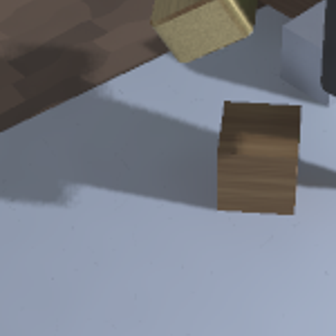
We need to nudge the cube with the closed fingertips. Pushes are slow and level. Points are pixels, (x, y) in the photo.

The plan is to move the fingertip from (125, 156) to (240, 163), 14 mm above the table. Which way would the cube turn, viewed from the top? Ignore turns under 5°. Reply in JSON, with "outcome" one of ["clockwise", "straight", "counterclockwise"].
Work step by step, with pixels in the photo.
In the photo, it goes mostly right.
The center of mass is at (259, 158). Projected to the push's height, it's at (259, 164).
The push's line passes through the center of mass.
Pushing right, through the center of mass, slides it with almost no turn.
Answer: {"outcome": "straight"}
